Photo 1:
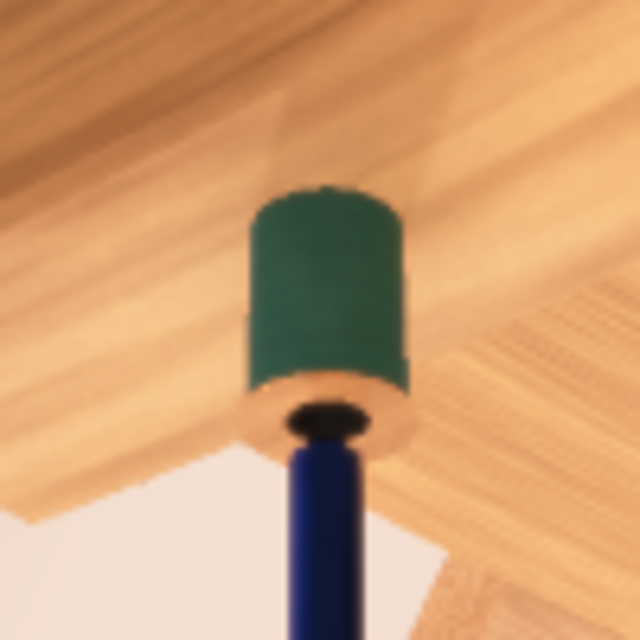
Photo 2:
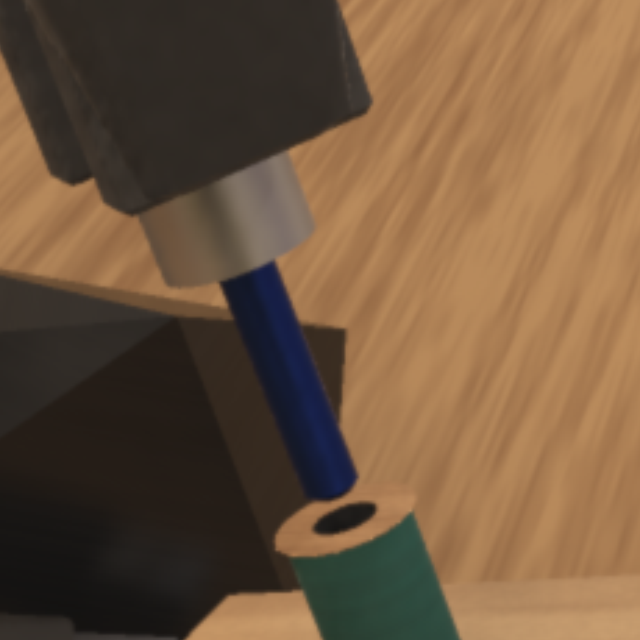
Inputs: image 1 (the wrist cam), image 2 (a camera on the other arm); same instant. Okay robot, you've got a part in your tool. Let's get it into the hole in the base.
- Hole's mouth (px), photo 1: (327, 421)
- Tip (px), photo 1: (325, 451)
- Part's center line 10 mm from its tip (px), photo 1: (326, 604)
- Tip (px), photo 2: (333, 492)
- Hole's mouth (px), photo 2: (345, 518)
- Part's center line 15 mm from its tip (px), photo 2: (256, 294)
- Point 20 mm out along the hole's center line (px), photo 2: (243, 253)
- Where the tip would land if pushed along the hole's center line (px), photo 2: (344, 519)
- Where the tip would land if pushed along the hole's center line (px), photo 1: (325, 420)
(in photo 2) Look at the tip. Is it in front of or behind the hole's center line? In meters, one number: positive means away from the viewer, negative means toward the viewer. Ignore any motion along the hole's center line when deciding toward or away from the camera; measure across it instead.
-0.0001
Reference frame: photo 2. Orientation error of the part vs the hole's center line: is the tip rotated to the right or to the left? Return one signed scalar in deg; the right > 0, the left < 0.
0
